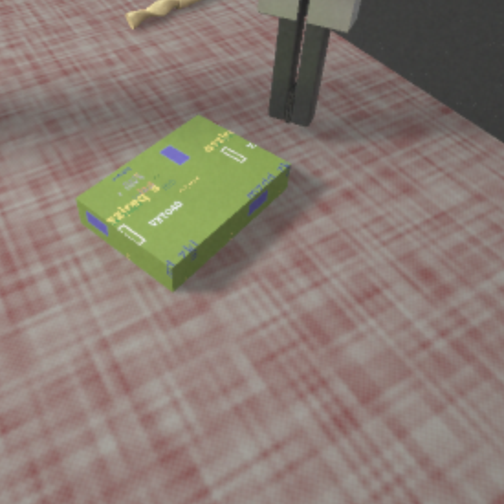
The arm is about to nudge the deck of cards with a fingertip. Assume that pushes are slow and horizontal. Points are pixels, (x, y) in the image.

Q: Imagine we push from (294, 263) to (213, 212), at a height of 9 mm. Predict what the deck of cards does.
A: It slides along with almost no turn.
